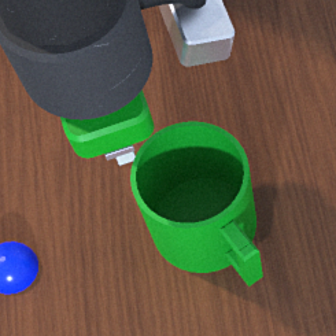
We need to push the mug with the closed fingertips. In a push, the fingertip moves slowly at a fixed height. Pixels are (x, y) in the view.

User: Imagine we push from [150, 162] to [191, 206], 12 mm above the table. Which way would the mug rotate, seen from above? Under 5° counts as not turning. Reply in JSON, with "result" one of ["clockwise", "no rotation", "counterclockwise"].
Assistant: {"result": "no rotation"}
